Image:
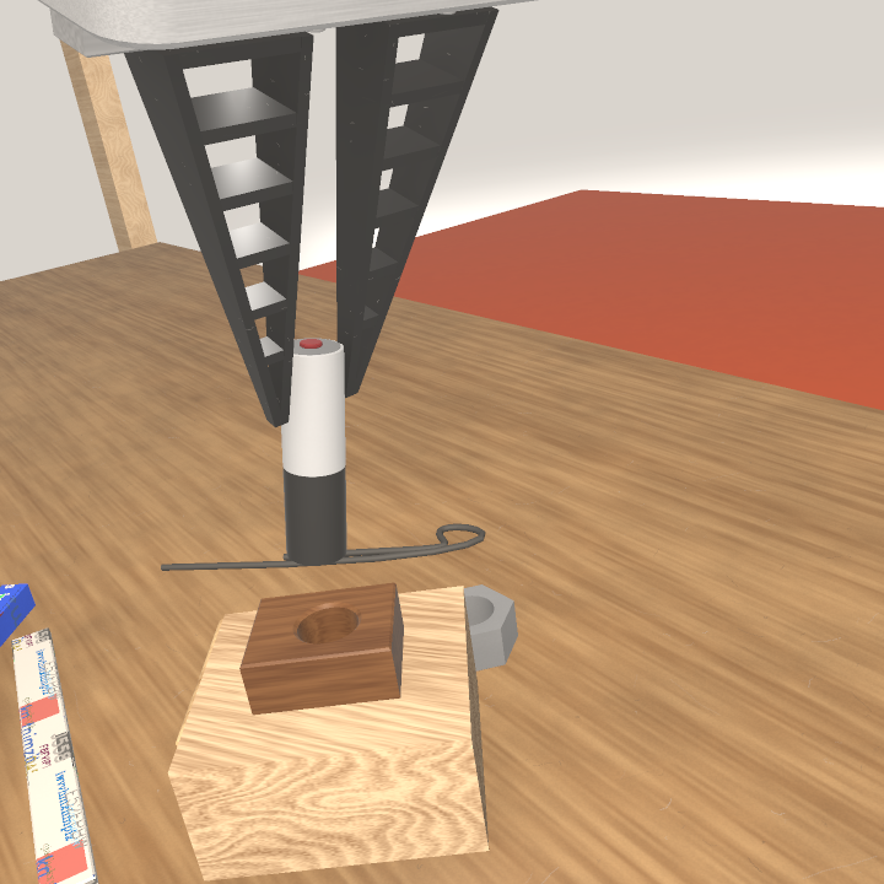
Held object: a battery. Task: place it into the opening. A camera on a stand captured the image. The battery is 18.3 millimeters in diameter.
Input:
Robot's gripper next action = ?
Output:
Tilt the battery's top 10° left, pivoting on its lower end. Move the battery 1.6 mm left and 3.5 mm towards the camera. Then push it straight in.
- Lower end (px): [316, 552]
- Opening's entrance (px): [327, 622]
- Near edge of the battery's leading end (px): [320, 566]
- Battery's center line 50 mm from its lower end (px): [312, 397]
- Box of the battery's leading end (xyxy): [286, 538, 346, 566]
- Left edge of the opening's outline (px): [296, 630]
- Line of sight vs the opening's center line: 57°
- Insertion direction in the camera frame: [0.14, 0.91, 0.40]
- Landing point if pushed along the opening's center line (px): [330, 615]
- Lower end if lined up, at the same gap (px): [312, 558]
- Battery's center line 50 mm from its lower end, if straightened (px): [283, 400]
